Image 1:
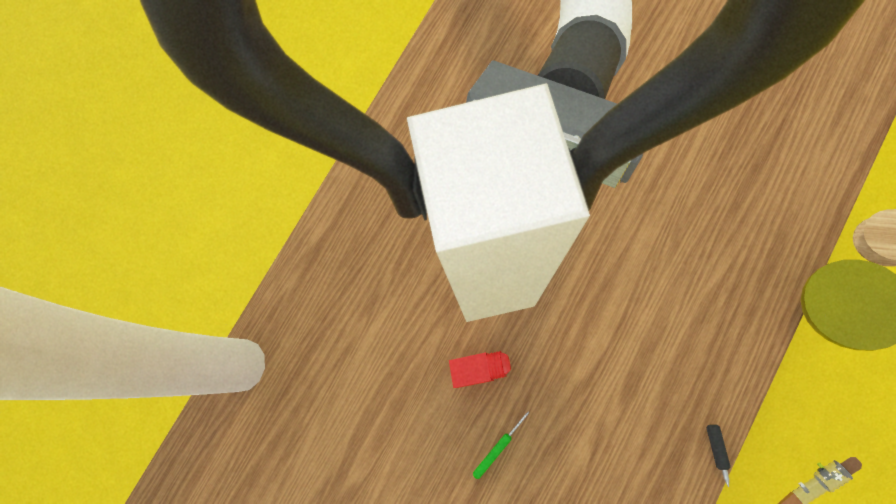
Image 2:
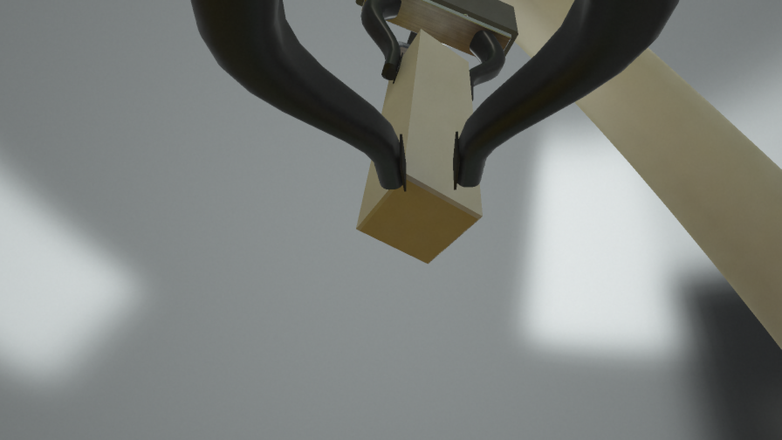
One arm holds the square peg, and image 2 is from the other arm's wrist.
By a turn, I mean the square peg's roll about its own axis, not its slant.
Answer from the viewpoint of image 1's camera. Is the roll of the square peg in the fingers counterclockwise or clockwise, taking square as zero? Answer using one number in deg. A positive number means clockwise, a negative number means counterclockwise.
-13

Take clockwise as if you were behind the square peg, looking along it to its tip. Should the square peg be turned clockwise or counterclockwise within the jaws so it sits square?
clockwise
